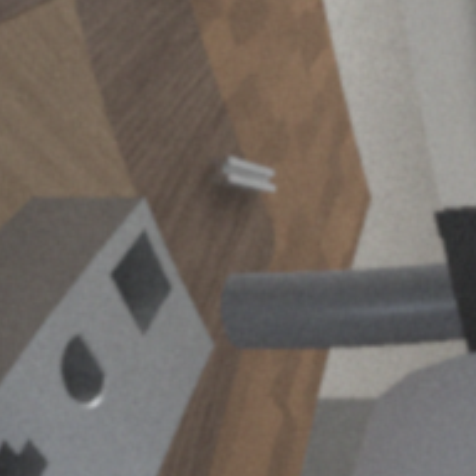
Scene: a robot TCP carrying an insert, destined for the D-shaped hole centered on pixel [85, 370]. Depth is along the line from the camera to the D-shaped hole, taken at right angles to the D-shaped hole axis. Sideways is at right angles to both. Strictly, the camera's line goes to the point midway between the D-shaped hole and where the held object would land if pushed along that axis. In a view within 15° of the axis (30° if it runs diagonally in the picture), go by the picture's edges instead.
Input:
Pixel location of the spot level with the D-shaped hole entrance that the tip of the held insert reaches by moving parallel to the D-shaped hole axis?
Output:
(70, 299)
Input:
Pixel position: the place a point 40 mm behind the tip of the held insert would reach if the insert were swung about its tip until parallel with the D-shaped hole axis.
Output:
(441, 307)
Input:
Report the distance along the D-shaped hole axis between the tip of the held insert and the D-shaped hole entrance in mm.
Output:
43 mm
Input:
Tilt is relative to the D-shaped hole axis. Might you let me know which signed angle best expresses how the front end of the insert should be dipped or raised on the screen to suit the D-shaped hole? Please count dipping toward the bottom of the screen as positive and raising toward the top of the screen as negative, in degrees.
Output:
-2°
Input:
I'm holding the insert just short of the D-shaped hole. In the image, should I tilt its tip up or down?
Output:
Up
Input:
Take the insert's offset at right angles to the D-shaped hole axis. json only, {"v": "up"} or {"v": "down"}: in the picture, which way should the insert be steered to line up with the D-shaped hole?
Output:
{"v": "down"}
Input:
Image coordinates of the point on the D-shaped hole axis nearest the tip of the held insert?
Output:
(251, 390)
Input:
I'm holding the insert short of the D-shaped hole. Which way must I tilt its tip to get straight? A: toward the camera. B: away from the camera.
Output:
B
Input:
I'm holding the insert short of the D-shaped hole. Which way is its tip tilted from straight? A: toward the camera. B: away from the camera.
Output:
A
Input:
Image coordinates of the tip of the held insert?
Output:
(235, 311)
